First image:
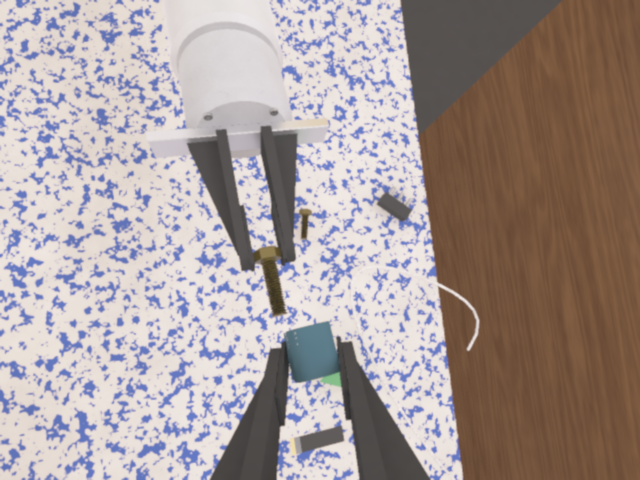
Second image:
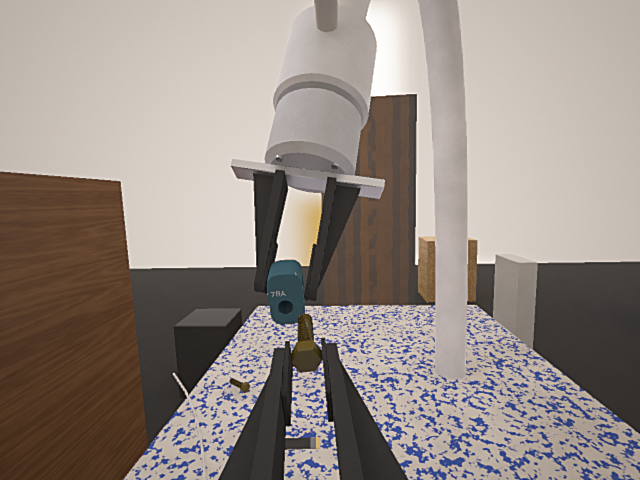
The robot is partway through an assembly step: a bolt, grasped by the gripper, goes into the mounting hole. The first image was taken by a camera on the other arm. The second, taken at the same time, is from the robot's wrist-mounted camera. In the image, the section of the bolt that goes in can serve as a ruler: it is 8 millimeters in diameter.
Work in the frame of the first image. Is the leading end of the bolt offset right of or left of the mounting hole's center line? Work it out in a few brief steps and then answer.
Leading end at [279, 315], mounting hole at [305, 328]
Gap along the axis ≈ 8.4 mm
Pushed straight in, it lands at [283, 333]
Its miss has a component of 22.9 px left
Scale that way ≈ 2.17 px/mm
Offset = 22.9 / 2.17 = 10.6 mm
Final answer: left
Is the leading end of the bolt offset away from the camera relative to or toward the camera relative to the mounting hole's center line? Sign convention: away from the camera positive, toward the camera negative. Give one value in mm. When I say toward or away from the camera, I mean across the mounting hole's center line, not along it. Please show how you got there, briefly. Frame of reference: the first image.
The first image: leading end at [279, 315], mounting hole at [305, 328]
The second image: leading end at [304, 319], mounting hole at [285, 307]
Let g be the gap along the axis, d the offset away from the first image's camera, and s the offset to the right in the first image
s ≈ -10.6 mm
In the first image it looks 8.4 mm out along the axis: 1.0 g - 0.04 d = 8.4
In the second image it looks 5.3 mm out along the axis: 0.51 g + 0.86 d + 0.06 s = 5.3
Solving: g = 8.5 mm, d = 1.9 mm
Final answer: +1.9
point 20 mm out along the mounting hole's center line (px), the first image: [296, 286]
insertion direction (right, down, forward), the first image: [0.24, 0.93, -0.28]
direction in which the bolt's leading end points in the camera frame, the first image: [0.24, 0.93, -0.26]
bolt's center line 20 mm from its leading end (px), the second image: [305, 342]
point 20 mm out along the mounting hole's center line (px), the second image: [283, 329]
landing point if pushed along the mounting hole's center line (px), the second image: [304, 311]
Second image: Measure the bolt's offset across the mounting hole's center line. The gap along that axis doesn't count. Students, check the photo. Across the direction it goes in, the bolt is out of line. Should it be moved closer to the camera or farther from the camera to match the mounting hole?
Closer
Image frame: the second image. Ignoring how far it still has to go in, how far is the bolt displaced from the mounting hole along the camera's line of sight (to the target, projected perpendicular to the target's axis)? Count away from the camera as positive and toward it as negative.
+1.8 mm
